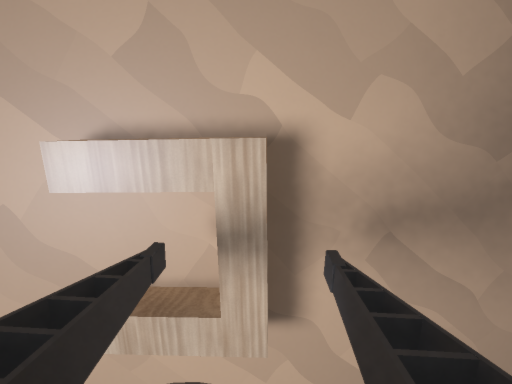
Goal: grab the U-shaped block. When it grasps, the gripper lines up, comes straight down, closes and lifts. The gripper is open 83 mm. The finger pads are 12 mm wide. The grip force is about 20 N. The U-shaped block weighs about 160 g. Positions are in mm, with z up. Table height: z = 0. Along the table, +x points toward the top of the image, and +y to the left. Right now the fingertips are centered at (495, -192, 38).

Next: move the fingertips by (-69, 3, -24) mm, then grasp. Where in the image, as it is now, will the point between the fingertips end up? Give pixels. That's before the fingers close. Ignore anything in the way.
(243, 336)

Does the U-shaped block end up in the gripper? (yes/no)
no
